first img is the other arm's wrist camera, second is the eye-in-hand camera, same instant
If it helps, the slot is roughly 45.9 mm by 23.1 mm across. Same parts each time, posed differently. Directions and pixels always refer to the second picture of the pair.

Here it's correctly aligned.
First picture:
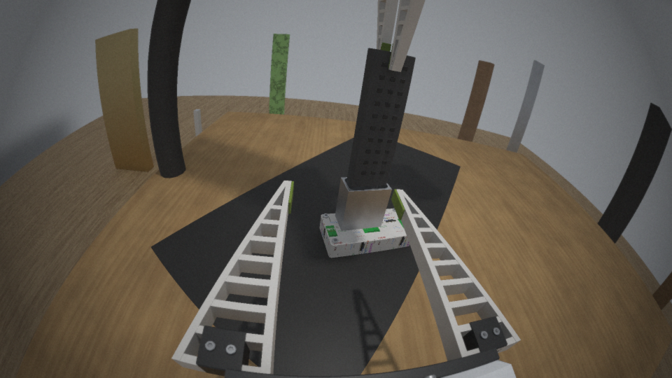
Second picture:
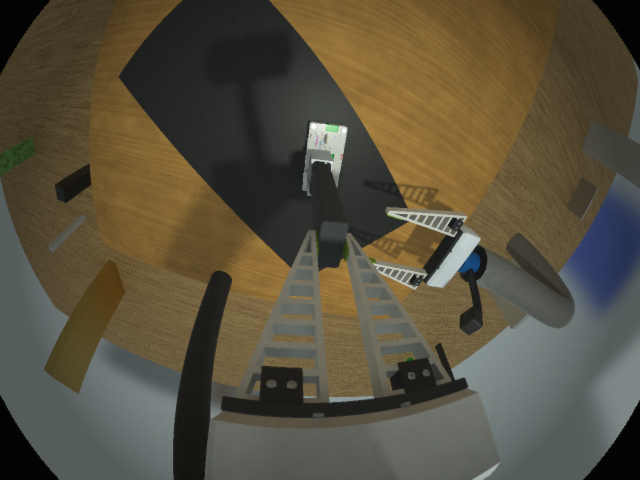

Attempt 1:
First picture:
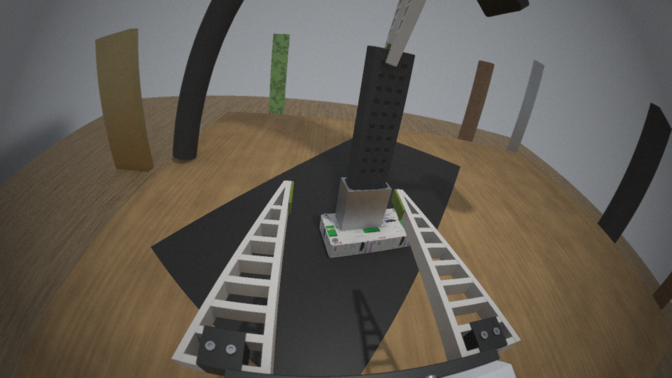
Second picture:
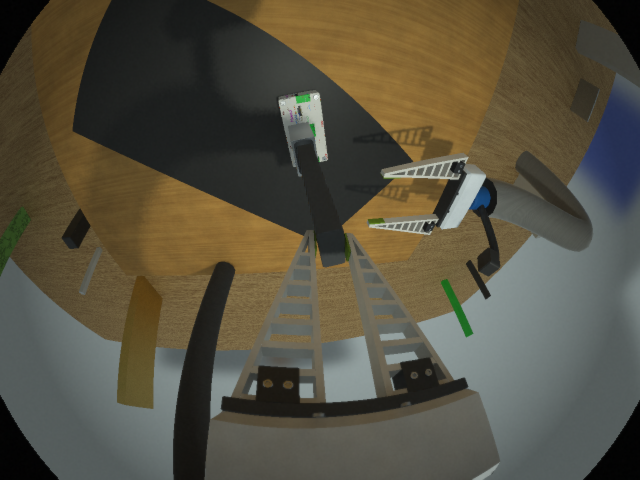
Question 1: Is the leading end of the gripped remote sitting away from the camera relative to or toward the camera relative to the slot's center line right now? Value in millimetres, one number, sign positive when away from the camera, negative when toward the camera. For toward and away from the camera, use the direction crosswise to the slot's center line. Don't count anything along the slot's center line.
1
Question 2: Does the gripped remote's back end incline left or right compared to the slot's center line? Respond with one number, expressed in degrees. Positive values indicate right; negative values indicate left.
0.1
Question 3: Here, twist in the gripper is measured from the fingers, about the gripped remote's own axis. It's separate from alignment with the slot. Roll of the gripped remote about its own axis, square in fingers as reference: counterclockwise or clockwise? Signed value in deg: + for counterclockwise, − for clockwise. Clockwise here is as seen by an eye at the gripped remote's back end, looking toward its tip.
15.3
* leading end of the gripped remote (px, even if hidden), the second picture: (306, 159)
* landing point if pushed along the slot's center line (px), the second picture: (306, 158)

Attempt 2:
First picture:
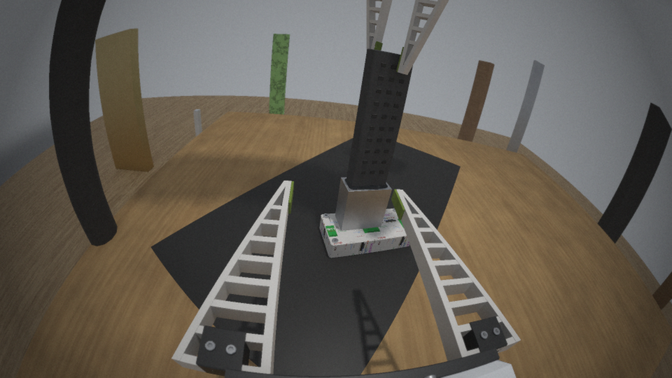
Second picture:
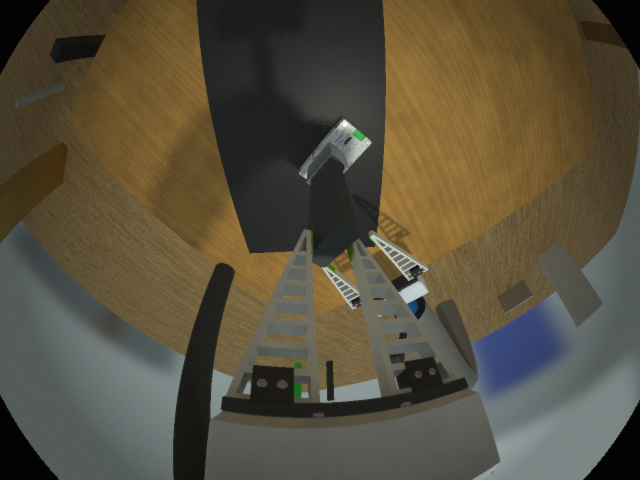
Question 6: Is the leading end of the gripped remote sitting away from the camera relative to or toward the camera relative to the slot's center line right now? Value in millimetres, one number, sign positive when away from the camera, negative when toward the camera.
-1
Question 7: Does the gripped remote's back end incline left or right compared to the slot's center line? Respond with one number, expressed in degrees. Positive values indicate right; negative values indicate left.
-0.1
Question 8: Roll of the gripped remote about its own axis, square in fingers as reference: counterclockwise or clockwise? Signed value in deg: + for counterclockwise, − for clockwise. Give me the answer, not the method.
-30.2
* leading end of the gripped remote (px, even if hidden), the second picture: (326, 173)
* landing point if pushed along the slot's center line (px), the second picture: (326, 173)

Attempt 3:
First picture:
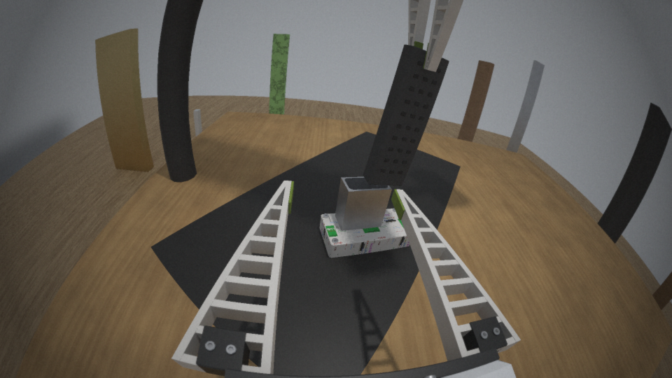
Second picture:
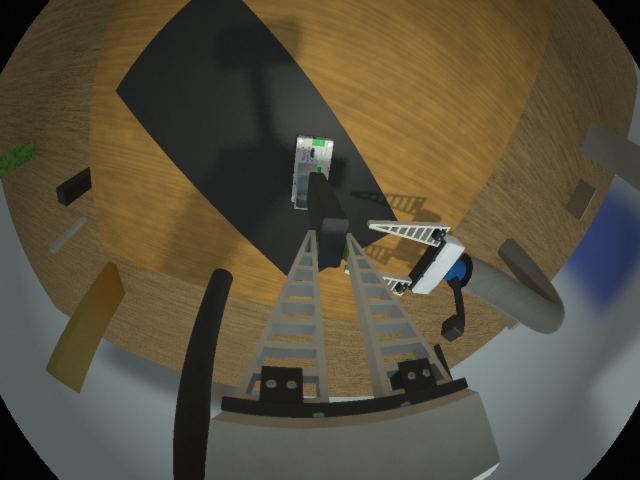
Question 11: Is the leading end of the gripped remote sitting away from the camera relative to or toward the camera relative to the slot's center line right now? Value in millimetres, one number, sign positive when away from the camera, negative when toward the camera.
-11
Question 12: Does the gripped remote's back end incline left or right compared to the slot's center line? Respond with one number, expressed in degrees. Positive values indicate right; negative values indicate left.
3.0
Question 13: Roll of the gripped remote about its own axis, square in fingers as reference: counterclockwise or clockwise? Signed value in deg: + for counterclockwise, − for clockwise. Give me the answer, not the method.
0.1
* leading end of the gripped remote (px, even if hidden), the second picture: (315, 188)
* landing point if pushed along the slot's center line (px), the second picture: (314, 185)

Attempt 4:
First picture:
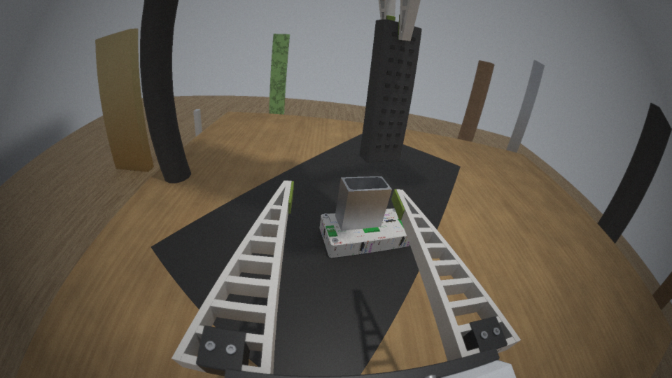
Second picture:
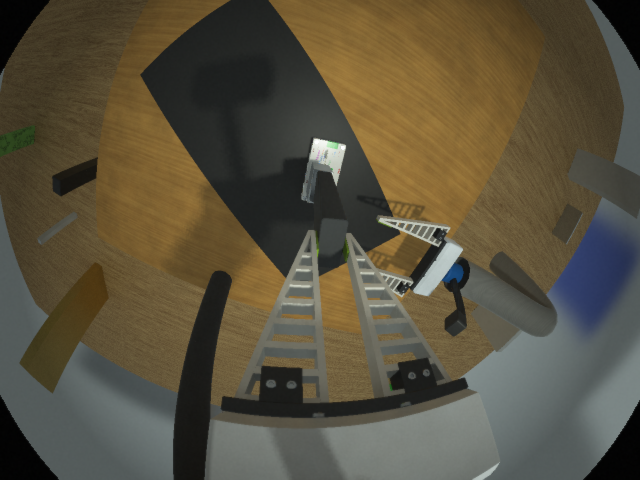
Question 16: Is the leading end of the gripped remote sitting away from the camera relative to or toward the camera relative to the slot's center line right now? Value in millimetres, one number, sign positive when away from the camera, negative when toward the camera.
-9
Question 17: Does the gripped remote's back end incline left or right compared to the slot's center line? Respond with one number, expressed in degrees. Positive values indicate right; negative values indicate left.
-2.9
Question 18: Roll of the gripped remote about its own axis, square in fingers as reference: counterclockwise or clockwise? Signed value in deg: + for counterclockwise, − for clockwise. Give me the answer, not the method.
0.0
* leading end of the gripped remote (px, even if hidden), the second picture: (322, 187)
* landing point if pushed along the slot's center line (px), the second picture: (320, 180)
